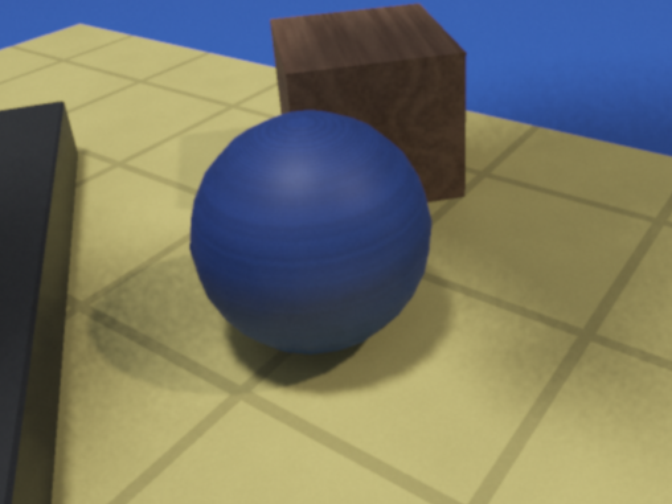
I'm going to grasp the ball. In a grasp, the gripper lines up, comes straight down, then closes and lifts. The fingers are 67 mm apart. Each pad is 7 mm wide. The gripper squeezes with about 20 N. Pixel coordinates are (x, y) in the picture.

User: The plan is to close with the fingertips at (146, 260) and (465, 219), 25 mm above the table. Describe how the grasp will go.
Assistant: It's held firmly, and lifts cleanly.
